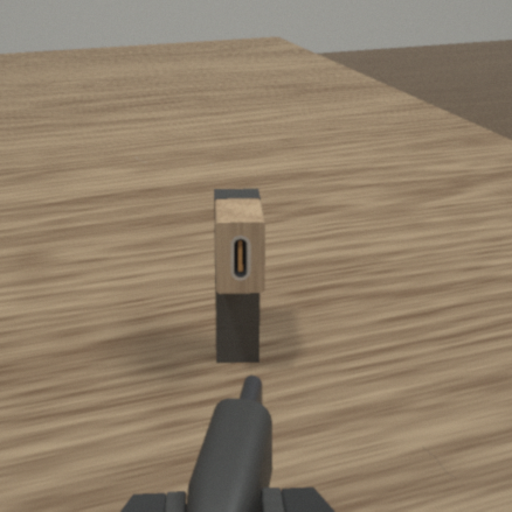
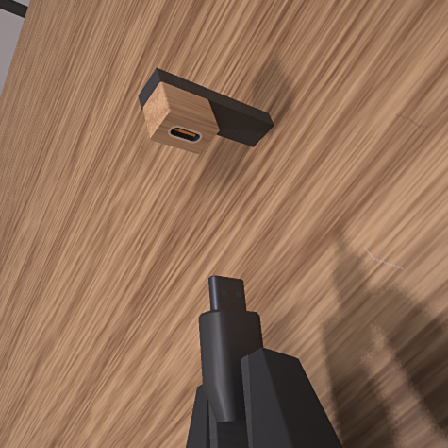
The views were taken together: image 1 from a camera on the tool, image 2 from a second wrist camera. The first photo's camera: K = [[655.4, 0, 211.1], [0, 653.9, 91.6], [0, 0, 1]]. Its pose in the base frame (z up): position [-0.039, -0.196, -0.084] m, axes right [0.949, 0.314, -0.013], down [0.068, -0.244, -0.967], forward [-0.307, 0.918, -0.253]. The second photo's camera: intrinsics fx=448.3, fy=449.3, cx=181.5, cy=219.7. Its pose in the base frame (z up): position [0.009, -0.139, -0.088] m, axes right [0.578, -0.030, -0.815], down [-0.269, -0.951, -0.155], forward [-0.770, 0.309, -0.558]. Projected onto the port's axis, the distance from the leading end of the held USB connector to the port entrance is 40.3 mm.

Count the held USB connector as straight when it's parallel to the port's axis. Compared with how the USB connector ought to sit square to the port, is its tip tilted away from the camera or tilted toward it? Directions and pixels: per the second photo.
Toward it

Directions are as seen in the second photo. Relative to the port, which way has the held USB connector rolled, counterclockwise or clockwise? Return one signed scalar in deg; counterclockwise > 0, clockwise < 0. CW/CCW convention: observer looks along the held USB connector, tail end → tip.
1

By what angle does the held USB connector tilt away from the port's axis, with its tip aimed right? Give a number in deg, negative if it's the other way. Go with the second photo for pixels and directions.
12

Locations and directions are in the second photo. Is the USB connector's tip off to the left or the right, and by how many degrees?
The right, 12°

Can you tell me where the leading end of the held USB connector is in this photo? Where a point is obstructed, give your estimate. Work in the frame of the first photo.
(253, 400)

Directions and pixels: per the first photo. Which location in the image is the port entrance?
(240, 258)

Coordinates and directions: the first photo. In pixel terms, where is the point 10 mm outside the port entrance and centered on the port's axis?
(243, 285)

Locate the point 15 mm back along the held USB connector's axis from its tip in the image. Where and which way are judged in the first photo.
(230, 487)

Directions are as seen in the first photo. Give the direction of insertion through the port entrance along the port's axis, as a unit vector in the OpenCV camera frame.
[-0.02, -0.25, 0.97]

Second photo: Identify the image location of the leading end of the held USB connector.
(226, 278)

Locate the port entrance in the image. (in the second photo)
(185, 134)

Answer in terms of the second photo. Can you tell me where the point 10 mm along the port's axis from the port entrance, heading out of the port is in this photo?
(194, 164)

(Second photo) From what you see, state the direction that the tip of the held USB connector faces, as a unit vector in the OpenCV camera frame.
[-0.05, -0.92, 0.39]

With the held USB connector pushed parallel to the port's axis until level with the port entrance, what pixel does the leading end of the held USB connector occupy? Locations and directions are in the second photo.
(181, 135)

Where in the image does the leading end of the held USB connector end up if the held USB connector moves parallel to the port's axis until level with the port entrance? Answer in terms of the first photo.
(237, 255)

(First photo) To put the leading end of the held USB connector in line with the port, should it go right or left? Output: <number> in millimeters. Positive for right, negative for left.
0.5

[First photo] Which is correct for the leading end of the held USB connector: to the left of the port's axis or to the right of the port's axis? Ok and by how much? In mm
left, 0.5 mm

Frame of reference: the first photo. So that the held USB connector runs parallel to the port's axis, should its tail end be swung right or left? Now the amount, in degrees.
right, 14°
